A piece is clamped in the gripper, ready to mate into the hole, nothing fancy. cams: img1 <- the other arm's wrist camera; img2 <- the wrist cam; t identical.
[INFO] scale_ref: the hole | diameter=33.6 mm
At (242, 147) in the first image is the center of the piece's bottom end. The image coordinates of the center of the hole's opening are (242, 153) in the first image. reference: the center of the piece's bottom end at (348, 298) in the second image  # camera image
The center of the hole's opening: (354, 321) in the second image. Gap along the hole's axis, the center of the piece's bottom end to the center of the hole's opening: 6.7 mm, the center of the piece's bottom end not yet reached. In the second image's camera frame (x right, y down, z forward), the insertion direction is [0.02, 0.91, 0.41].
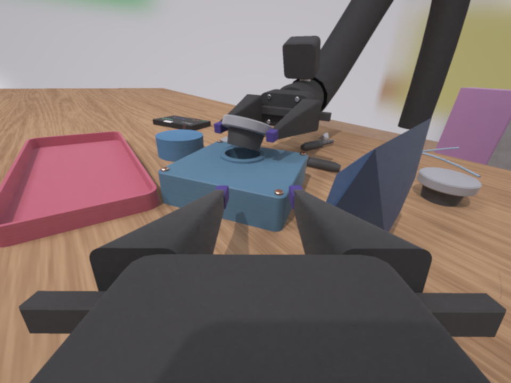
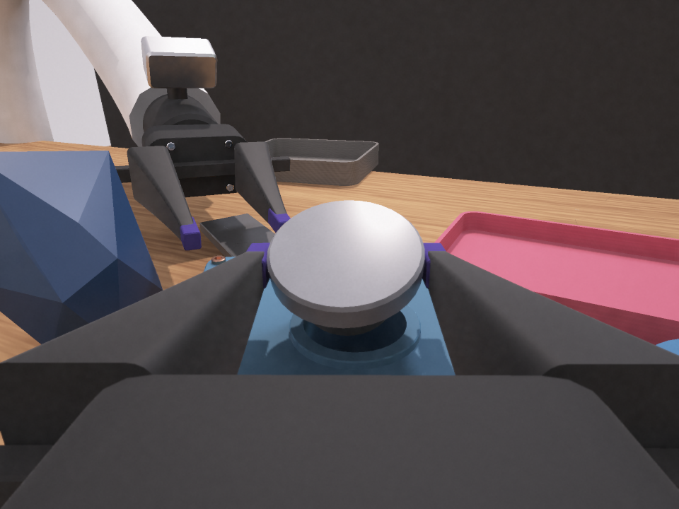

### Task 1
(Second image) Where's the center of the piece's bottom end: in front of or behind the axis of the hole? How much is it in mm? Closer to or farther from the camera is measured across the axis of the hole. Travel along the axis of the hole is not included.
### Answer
3.2 mm behind
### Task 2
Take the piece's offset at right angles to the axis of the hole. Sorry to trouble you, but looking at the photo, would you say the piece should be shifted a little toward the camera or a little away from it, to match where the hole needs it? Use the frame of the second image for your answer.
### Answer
toward
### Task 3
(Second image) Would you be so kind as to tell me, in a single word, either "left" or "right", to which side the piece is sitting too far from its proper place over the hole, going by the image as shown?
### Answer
left
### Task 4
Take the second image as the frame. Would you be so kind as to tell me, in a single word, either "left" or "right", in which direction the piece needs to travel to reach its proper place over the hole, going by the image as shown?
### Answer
right
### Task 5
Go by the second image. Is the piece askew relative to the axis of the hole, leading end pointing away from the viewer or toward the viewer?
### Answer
Away
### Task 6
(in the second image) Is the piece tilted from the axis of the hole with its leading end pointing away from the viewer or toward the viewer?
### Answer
Away
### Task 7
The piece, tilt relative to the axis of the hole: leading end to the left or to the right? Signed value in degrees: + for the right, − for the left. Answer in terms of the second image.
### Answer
2
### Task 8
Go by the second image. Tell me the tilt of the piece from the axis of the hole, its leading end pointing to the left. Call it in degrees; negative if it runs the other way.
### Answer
-2
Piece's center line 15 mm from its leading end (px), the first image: (246, 130)
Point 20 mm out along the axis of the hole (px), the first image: (243, 131)
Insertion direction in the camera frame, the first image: [-0.04, 0.89, 0.46]
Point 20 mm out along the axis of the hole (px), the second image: (354, 265)
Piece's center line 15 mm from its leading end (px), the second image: (346, 266)
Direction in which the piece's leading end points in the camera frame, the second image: [0.05, 0.71, 0.71]
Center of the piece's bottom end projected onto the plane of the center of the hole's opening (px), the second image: (348, 315)
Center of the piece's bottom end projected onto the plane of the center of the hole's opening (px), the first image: (242, 154)
